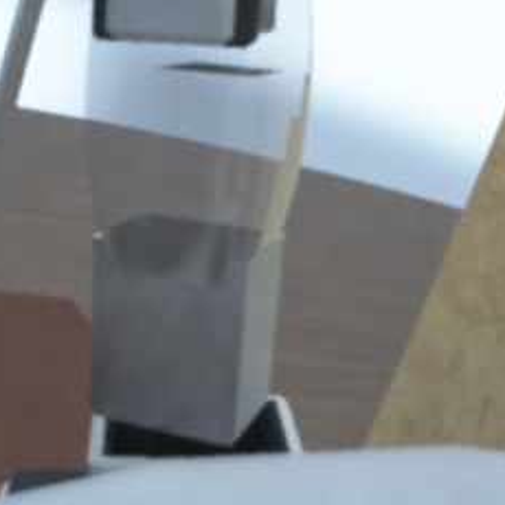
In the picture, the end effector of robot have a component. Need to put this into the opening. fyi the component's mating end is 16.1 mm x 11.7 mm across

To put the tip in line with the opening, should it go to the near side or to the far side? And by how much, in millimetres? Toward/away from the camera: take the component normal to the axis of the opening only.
1.0 mm to the far side
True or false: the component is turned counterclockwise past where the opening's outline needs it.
False
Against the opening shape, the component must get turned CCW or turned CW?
CCW
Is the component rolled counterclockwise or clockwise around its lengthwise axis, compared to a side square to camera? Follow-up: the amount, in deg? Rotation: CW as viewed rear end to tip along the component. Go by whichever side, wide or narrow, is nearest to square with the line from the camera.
20.5 degrees clockwise
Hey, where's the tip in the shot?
(181, 410)
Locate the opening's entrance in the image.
(195, 426)
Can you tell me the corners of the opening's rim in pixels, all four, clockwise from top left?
(114, 397), (269, 402), (285, 458), (110, 453)
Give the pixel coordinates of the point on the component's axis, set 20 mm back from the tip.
(191, 231)
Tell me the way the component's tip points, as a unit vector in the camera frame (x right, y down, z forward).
[-0.06, 0.87, 0.49]
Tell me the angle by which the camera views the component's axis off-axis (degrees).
64.6
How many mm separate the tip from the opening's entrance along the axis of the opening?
2.3 mm
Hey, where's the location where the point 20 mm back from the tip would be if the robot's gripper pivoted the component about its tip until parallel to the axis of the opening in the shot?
(191, 231)
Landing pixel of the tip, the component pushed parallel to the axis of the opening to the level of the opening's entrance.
(179, 429)
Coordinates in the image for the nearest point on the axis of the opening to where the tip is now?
(196, 407)
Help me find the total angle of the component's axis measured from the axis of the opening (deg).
0.0
